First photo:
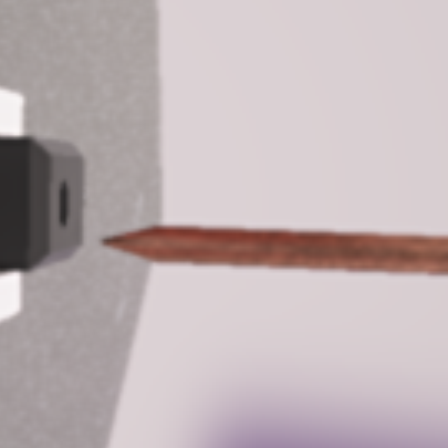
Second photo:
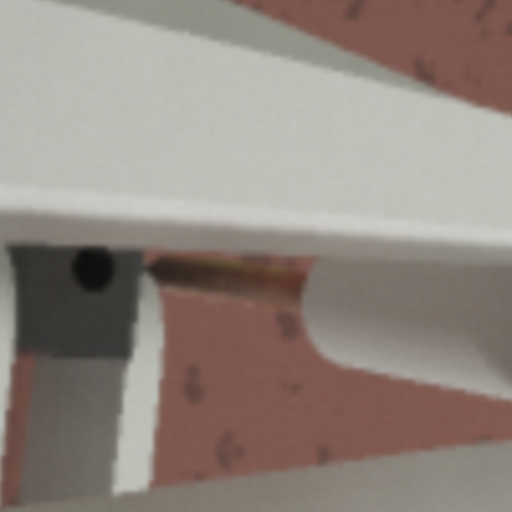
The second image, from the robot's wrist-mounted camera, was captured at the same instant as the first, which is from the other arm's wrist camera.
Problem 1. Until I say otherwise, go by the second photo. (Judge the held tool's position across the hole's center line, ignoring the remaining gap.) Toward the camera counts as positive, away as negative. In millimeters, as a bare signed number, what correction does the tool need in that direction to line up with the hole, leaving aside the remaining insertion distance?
3.6
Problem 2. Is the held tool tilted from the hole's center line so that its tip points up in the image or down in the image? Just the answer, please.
Up
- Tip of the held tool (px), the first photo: (102, 241)
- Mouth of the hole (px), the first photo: (63, 204)
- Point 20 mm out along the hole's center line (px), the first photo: (271, 207)
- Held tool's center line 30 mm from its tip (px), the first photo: (415, 254)
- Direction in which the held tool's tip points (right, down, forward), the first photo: [-0.94, -0.03, 0.35]
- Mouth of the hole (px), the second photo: (93, 268)
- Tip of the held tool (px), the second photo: (144, 268)
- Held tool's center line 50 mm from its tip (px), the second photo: (450, 315)
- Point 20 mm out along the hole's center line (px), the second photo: (191, 263)
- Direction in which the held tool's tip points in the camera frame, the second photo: [-0.69, -0.11, 0.72]
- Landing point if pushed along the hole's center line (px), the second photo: (127, 269)
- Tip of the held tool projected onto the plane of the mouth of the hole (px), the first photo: (64, 240)
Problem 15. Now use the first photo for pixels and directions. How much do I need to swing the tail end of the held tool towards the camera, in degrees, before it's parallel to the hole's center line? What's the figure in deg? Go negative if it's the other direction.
-5
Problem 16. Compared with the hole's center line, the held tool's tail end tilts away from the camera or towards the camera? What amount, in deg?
Towards, 5°
